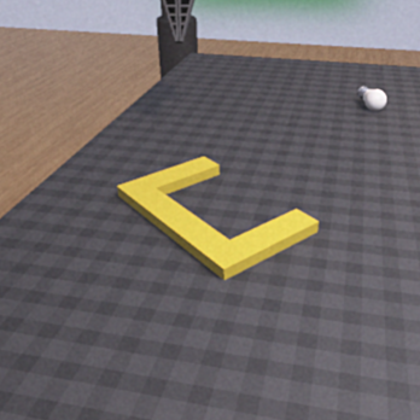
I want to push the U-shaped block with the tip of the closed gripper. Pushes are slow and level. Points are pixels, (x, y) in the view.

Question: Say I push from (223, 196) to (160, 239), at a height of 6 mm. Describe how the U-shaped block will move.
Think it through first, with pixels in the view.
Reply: In the view, it goes mostly left.
The center of mass is at (200, 212).
The push's line passes through the center of mass.
Pushing left, through the center of mass, slides it with almost no turn.
Answer: It slides along with almost no turn.
